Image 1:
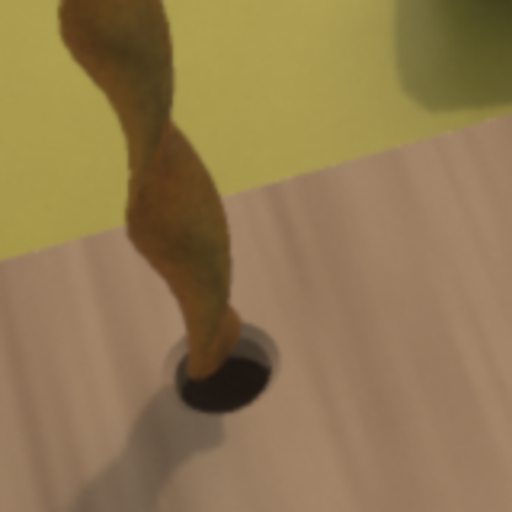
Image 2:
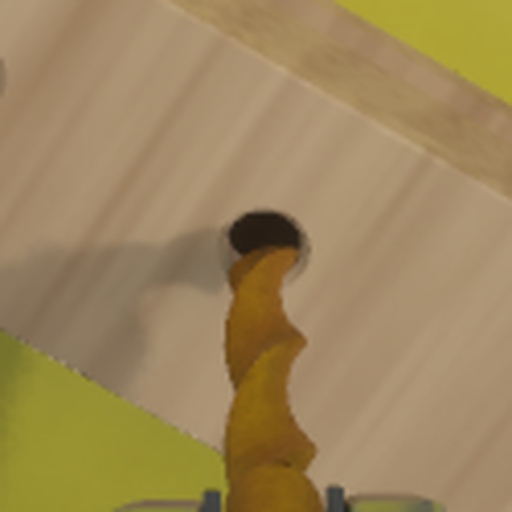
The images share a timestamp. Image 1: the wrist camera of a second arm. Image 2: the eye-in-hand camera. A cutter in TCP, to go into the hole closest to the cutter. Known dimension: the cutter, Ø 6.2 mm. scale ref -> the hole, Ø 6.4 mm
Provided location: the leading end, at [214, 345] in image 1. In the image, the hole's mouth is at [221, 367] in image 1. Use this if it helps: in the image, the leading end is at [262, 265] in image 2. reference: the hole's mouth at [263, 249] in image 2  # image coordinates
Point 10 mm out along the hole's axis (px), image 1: [195, 270]
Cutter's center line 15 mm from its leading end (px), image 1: [159, 171]
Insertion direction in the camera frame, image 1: [0.07, 0.68, 0.73]
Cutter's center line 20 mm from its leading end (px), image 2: [267, 383]
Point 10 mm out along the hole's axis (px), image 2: [259, 319]
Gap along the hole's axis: 2.4 mm
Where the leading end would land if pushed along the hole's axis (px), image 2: [263, 249]
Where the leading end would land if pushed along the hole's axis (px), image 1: [220, 367]

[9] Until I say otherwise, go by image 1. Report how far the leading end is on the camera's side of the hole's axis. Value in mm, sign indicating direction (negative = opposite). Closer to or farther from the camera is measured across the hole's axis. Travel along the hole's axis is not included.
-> 0.0

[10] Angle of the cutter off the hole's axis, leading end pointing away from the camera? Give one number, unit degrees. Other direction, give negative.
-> -8

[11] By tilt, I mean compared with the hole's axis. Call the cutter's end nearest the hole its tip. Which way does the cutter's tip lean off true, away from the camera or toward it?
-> Toward

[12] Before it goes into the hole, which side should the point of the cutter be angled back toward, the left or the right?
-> It should be angled back toward the left.

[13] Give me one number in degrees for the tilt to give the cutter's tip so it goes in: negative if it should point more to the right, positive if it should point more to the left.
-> +2°

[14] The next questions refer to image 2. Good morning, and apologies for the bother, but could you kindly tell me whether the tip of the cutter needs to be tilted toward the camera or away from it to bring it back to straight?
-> Toward

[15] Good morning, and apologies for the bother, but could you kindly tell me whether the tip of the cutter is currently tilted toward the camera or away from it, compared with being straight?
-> Away
